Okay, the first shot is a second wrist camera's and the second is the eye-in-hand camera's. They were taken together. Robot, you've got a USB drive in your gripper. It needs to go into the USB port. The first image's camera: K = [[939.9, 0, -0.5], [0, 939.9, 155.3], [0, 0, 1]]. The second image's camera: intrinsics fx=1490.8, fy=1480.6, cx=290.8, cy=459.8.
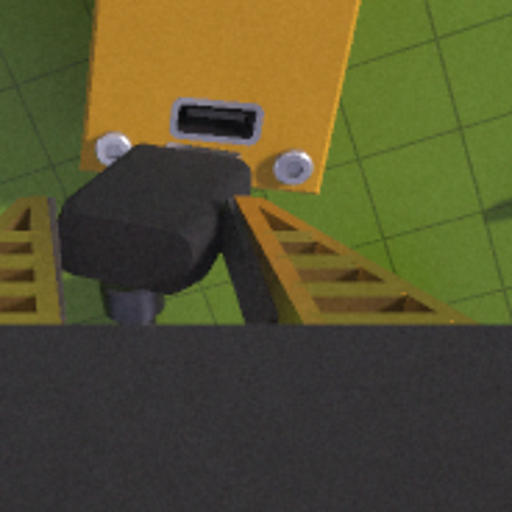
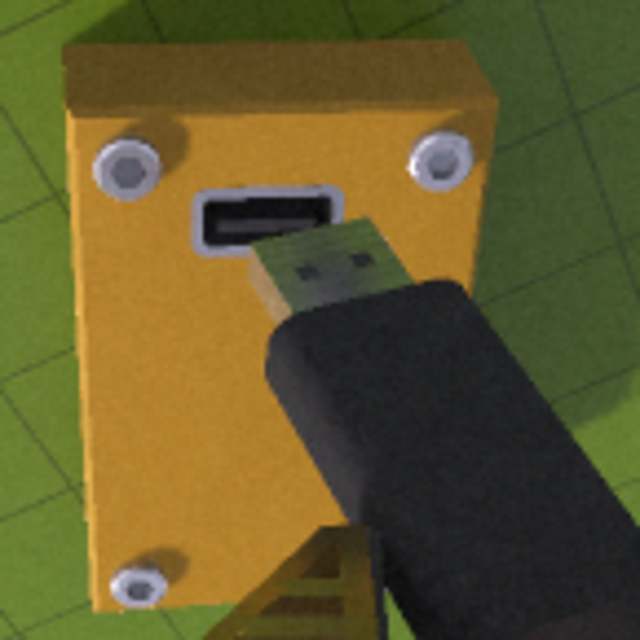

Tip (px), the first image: (203, 160)
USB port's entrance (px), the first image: (216, 121)
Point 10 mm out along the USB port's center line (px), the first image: (219, 146)
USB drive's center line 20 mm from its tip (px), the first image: (174, 192)
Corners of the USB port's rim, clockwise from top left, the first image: (179, 103), (257, 110), (252, 139), (175, 131)
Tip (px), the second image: (308, 246)
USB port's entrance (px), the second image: (268, 221)
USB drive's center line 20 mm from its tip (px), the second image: (402, 391)
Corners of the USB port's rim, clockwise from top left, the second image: (203, 199), (333, 195), (330, 242), (203, 247)
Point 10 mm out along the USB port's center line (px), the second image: (282, 272)
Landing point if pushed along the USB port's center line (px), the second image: (292, 195)
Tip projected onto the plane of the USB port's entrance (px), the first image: (200, 134)

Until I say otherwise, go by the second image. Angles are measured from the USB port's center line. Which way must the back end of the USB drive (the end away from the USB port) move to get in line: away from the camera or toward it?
Toward it

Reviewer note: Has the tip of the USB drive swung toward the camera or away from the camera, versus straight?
The tip has swung 15° toward the camera.

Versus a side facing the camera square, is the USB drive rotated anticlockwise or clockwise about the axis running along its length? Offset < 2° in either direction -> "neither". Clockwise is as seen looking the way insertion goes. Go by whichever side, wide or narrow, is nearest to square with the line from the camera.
Clockwise

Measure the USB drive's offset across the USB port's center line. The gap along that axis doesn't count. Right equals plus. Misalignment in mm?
3.0 mm

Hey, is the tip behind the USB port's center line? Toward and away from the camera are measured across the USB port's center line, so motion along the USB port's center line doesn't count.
No

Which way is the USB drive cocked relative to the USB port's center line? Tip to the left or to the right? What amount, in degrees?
Left, 12°

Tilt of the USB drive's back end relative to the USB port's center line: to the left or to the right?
Right

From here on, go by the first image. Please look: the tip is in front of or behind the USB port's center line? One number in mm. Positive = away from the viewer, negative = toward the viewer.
2.1

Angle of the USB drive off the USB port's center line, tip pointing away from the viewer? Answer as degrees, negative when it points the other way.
14

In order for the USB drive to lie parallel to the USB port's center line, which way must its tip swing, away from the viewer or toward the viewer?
Toward

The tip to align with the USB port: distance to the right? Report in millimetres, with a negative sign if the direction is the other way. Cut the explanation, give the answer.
2.9

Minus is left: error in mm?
-2.9 mm
